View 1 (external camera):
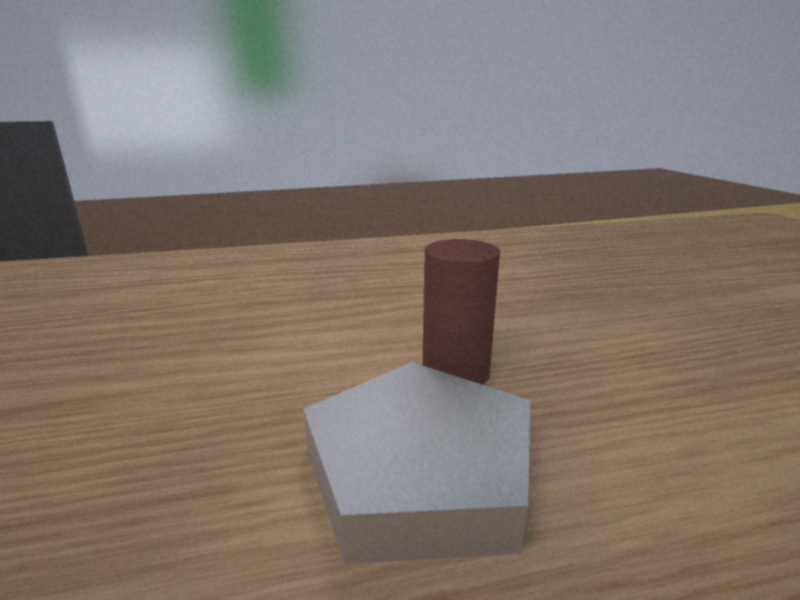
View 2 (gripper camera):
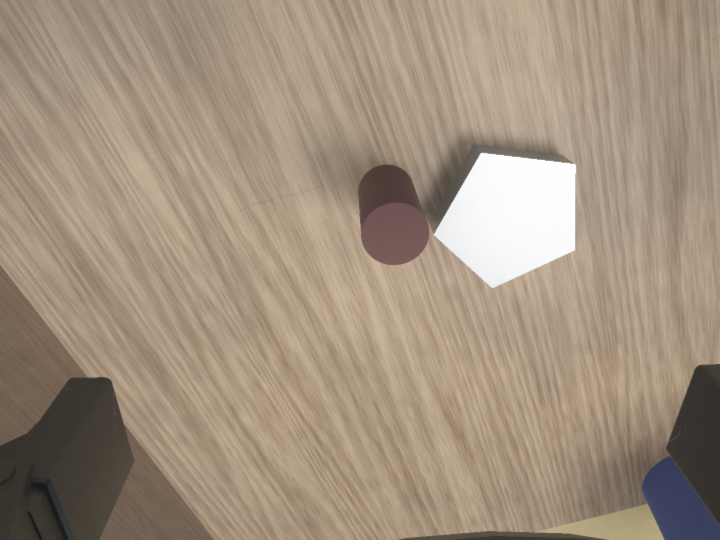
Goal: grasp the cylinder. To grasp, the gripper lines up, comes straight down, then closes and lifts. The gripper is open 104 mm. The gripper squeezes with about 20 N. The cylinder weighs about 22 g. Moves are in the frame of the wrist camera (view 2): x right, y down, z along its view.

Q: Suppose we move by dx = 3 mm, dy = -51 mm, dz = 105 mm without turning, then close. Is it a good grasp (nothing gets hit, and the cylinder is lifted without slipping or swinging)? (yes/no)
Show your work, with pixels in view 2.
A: Open fingertips: (253, 210) and (522, 207)
Their height above the table: 36 mm
Way in: clear.
The fingers overlap it by 11 mm from their tips.
Width at the pads: 24 mm
Once gripped, the pads press on it head-on.
Weight: about 22 g
Center of mass: (390, 211), 5 mm horizontally from the middle of where it's gripped
The pads can hold that.
Answer: yes

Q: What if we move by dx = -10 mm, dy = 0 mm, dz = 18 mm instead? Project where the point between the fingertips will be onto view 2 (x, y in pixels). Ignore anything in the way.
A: (352, 392)

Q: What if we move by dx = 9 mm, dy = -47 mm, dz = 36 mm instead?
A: (428, 193)

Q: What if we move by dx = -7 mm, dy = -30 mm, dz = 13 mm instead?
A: (364, 255)
